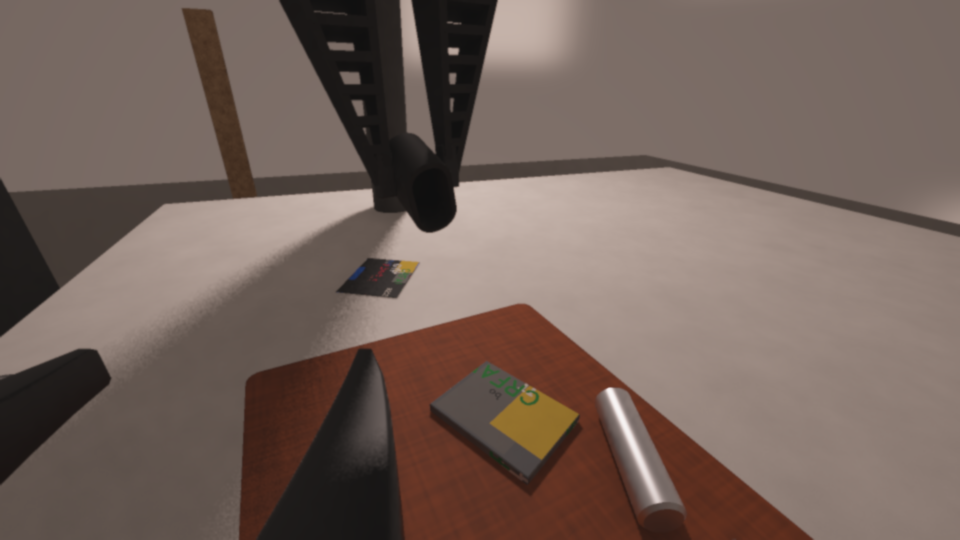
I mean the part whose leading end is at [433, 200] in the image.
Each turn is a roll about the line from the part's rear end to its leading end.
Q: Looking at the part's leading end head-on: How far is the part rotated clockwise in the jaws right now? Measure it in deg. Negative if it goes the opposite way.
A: -17
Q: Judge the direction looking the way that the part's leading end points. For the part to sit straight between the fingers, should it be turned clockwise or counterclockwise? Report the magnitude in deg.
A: 17° counterclockwise
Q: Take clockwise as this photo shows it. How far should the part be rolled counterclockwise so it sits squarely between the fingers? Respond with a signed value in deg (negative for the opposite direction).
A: -17
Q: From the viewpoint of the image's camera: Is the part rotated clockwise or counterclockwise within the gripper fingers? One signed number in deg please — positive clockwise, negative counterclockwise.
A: -17
